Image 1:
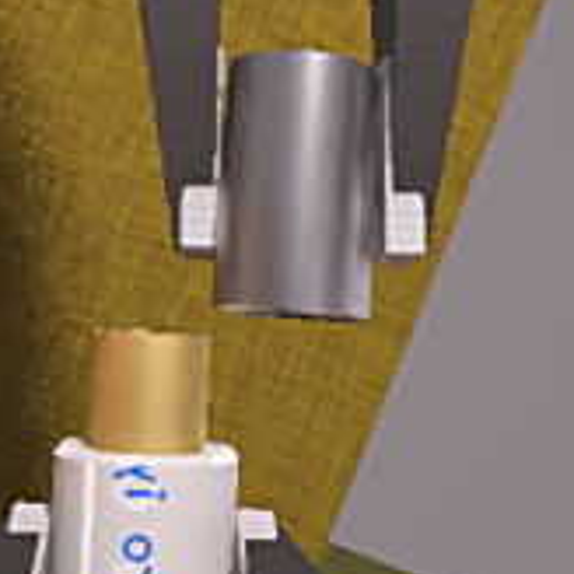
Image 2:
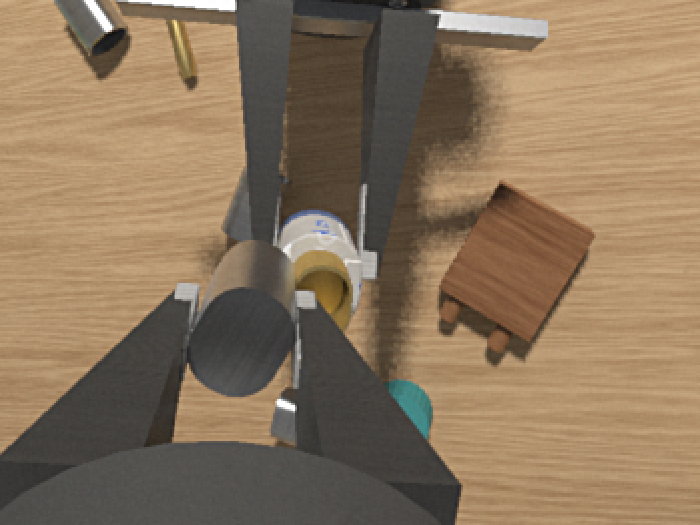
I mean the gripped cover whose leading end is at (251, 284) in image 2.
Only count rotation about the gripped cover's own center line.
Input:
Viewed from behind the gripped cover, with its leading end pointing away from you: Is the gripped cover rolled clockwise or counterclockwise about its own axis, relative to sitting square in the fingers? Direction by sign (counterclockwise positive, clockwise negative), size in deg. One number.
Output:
-25
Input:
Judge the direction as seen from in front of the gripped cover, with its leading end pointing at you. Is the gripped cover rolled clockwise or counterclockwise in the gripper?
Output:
Counterclockwise
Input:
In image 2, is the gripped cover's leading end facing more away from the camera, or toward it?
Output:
Away
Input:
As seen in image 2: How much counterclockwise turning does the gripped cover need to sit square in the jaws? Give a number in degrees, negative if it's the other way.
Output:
+25
